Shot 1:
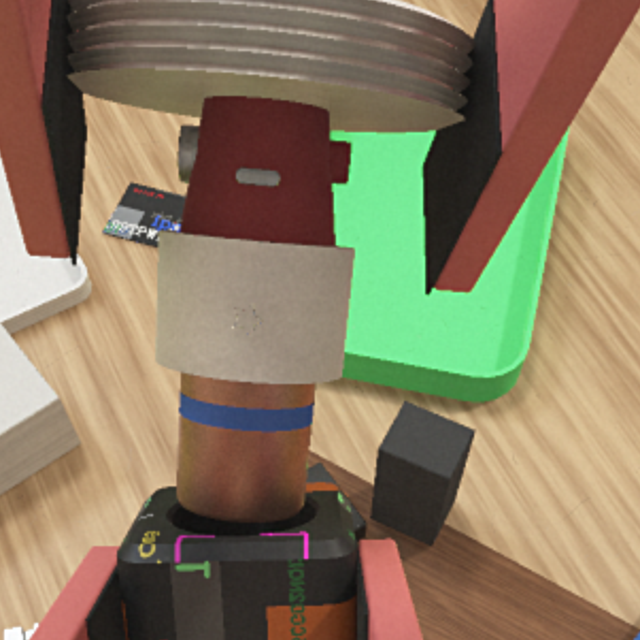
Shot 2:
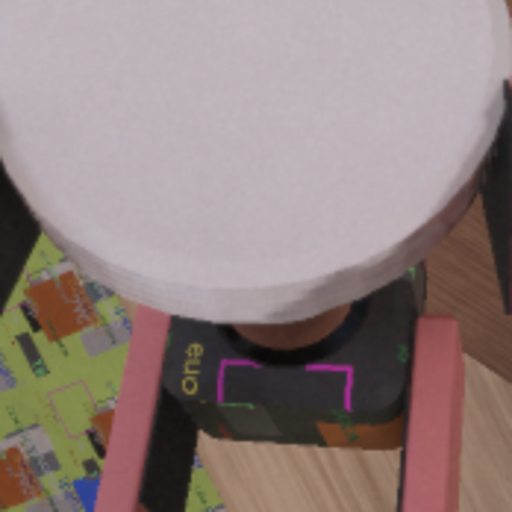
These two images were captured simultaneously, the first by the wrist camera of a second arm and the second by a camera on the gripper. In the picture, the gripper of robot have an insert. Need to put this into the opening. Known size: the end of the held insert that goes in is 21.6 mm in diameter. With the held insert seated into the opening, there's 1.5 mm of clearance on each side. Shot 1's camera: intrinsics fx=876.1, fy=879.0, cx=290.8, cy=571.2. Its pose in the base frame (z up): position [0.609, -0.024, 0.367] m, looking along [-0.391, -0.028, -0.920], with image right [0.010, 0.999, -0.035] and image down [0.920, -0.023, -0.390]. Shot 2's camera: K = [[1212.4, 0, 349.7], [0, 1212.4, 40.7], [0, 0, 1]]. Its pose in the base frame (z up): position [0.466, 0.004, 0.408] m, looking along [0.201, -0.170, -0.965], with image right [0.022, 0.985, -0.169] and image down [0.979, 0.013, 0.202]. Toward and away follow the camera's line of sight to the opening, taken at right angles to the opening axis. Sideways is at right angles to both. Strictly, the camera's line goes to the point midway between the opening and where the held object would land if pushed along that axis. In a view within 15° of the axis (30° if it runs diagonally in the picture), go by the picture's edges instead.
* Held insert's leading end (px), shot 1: (240, 502)
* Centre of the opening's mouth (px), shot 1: (243, 510)
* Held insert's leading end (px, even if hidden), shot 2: (287, 283)
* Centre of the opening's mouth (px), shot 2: (291, 287)
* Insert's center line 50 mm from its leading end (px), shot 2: (262, 124)
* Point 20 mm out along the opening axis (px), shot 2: (267, 234)
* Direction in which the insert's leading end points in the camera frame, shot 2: [0.02, 0.55, 0.83]
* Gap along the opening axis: 1 mm
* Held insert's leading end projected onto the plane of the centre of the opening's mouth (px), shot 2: (288, 286)
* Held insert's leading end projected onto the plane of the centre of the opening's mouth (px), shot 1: (240, 510)

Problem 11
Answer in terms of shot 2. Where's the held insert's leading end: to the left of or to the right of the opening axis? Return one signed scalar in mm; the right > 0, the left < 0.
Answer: 0
